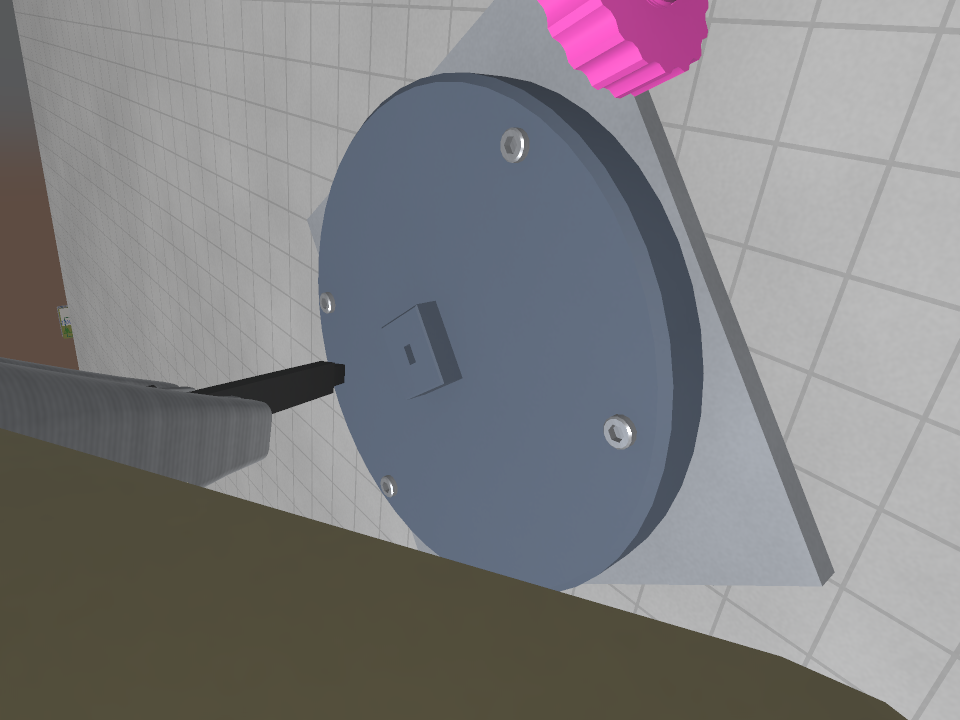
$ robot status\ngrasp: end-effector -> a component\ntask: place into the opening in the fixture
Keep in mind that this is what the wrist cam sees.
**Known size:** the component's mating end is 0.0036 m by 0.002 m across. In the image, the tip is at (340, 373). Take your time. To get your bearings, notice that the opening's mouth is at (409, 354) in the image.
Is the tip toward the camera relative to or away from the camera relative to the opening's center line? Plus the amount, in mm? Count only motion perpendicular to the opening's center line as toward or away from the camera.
Toward, 1.0 mm

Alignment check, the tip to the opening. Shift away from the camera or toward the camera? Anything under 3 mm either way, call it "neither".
neither

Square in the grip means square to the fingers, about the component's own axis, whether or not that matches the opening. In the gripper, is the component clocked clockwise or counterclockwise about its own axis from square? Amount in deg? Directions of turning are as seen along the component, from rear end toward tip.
0°

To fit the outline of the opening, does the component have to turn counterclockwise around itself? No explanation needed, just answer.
Yes

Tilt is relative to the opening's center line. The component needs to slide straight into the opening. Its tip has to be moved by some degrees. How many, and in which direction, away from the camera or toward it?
34 degrees, toward the camera.

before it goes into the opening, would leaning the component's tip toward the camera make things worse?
no

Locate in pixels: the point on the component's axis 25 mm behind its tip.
(264, 394)

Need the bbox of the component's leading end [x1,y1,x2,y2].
[335, 363, 345, 382]

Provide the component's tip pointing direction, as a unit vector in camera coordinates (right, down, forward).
[0.26, -0.12, 0.96]

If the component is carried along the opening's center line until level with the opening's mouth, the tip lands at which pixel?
(412, 354)

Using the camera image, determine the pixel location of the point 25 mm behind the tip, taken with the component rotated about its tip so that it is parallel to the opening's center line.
(209, 406)
